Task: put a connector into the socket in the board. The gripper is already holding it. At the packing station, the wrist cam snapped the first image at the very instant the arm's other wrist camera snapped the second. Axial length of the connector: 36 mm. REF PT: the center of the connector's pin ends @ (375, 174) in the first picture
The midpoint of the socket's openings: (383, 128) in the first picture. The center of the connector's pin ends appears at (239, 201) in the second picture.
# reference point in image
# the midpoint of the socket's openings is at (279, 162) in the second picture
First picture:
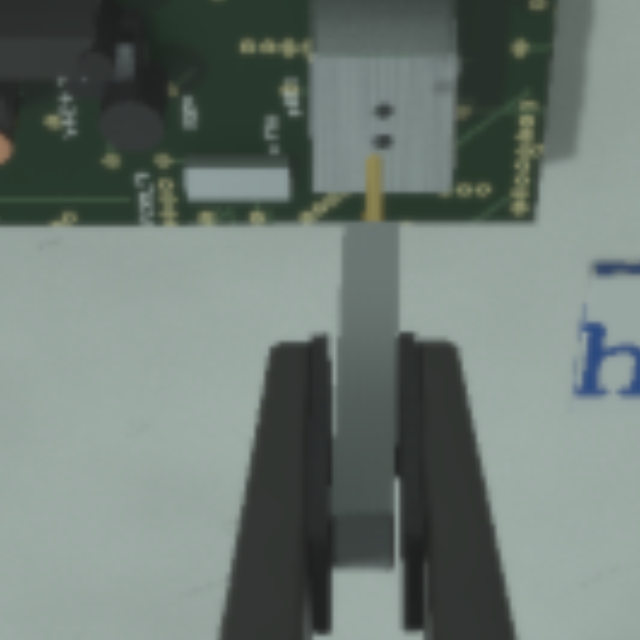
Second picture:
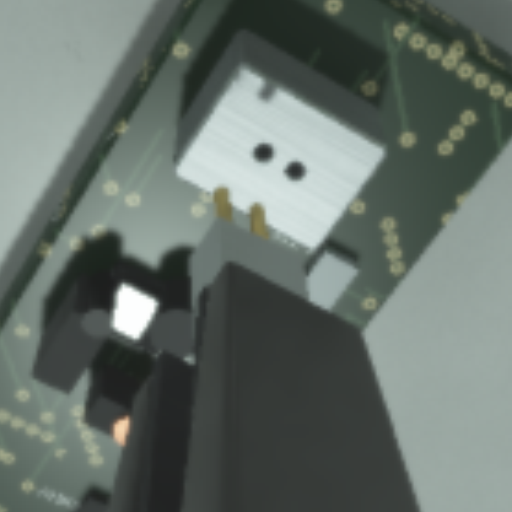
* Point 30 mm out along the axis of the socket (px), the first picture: (390, 377)
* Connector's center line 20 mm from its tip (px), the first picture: (368, 366)
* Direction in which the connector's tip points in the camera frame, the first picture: [0.01, -0.78, 0.63]
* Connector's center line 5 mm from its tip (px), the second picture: (243, 232)
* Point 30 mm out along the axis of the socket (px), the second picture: (289, 332)
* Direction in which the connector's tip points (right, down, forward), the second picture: [-0.07, -0.60, 0.79]
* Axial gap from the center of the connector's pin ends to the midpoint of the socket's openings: 10.6 mm
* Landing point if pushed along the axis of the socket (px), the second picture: (239, 150)
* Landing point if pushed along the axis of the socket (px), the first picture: (373, 95)

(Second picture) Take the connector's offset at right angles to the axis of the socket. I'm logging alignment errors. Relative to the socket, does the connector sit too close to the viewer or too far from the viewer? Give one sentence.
It sits too close to the viewer.

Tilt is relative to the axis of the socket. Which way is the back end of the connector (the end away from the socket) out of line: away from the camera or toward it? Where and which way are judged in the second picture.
Away from the camera

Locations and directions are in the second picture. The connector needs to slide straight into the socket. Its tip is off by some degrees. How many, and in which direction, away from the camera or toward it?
5 degrees, toward the camera.

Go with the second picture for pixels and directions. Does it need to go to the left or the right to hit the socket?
right

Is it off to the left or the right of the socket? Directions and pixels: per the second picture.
left

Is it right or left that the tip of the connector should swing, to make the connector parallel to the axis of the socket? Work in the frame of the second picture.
Right

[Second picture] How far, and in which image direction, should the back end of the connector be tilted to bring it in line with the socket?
4° to the left
